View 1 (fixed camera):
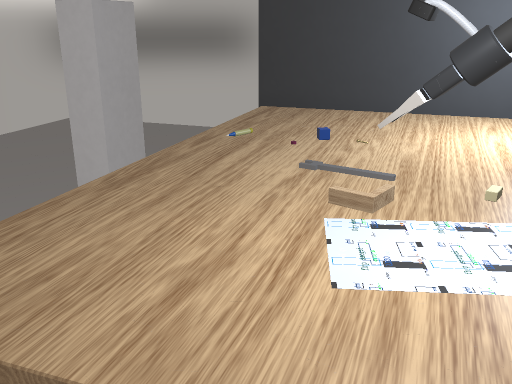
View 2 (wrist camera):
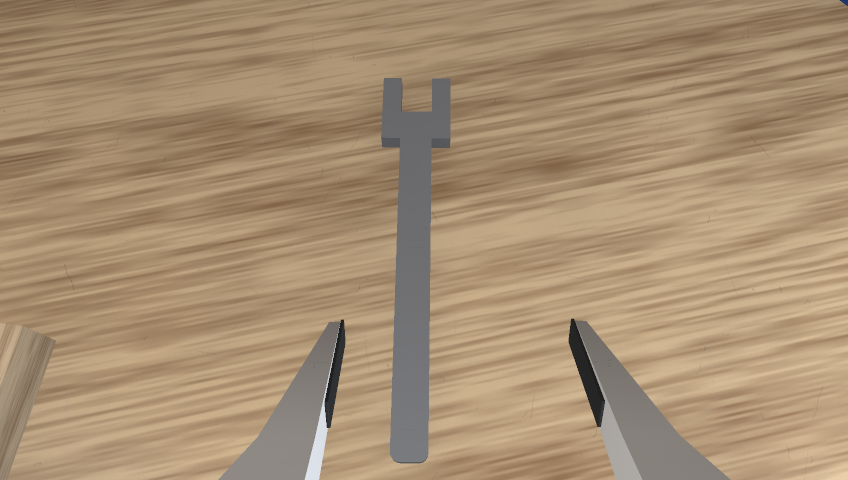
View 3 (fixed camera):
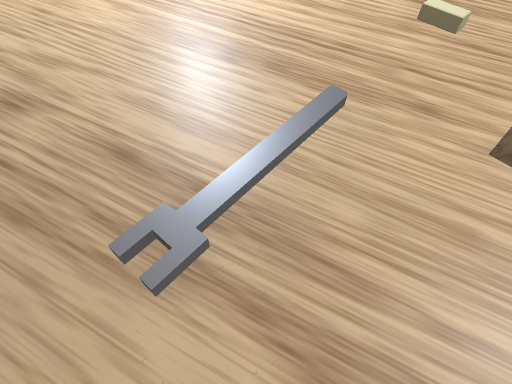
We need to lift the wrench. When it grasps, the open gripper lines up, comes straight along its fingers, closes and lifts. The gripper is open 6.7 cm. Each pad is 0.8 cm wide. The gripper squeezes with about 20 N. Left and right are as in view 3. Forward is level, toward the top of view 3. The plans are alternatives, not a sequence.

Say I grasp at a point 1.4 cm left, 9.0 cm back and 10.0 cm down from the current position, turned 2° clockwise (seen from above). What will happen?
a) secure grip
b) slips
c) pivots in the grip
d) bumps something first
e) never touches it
d

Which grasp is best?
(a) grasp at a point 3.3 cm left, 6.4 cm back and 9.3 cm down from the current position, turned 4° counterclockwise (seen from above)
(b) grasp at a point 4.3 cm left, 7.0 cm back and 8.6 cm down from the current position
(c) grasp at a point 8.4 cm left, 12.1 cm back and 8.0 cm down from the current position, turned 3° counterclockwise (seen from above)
(a)

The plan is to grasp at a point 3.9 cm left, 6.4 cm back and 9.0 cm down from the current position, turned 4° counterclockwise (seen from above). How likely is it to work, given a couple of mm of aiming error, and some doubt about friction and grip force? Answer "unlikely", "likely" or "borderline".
borderline

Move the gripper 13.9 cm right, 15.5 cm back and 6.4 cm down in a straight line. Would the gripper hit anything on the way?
No.

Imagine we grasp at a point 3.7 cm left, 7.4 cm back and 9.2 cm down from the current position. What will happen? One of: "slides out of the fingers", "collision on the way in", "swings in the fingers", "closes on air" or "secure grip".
secure grip

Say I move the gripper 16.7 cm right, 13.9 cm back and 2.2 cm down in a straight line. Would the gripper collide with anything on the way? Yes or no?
No
